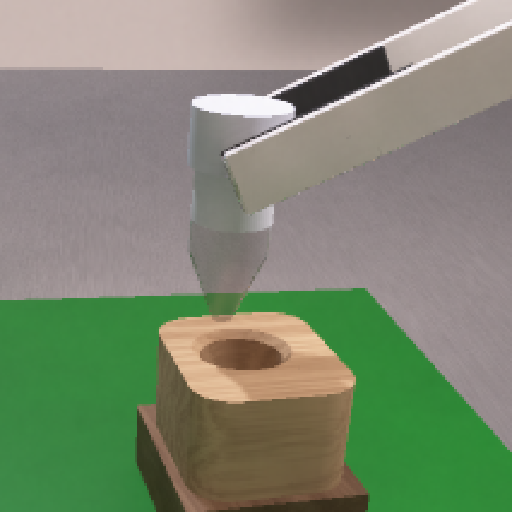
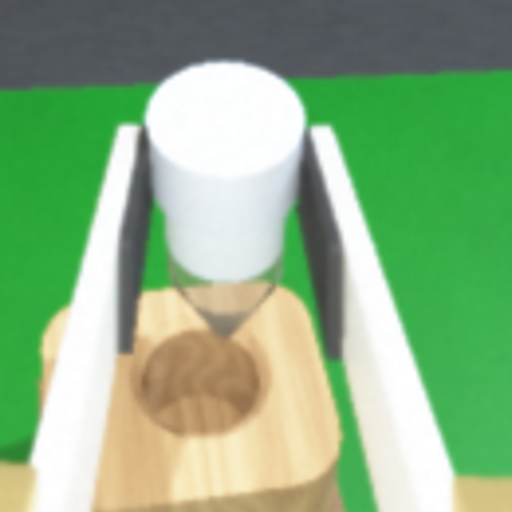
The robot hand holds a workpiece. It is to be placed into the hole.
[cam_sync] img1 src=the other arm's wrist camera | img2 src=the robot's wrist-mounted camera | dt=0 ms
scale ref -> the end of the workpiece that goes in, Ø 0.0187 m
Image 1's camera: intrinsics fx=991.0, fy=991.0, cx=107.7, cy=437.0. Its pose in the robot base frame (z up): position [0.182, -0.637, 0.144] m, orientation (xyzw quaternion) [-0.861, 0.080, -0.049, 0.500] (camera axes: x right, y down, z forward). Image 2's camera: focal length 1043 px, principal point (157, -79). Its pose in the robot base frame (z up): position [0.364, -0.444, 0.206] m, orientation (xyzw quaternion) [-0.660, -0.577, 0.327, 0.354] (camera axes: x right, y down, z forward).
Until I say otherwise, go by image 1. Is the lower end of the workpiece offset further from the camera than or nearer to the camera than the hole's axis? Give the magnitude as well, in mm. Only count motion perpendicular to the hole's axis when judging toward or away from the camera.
3.3 mm further
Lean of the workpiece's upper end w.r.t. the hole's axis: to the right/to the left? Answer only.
right
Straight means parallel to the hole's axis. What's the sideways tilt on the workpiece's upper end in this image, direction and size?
Right, 2.0°
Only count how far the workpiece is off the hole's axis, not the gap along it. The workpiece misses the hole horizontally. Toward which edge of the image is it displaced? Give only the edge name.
left
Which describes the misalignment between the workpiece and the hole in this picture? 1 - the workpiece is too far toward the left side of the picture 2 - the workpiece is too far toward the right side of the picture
1
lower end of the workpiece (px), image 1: (221, 318)
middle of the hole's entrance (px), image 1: (241, 348)
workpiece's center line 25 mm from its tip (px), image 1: (231, 217)
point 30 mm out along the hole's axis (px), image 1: (250, 228)
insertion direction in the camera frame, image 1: [0.00, 0.87, 0.49]
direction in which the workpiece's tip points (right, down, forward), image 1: [-0.04, 0.86, 0.50]
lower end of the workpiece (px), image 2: (224, 325)
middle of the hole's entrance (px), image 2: (200, 372)
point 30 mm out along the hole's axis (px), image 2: (200, 255)
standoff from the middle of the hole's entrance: 6.3 mm
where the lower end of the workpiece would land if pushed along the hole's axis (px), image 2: (224, 348)
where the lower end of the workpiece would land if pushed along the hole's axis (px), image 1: (219, 341)
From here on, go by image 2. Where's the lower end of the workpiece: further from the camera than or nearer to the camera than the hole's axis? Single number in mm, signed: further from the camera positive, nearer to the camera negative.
+4.9
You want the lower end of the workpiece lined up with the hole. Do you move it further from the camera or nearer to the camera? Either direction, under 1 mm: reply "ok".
nearer
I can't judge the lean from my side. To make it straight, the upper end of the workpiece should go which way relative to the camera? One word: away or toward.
away
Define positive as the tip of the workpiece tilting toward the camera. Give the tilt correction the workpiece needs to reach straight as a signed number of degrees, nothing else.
2.0
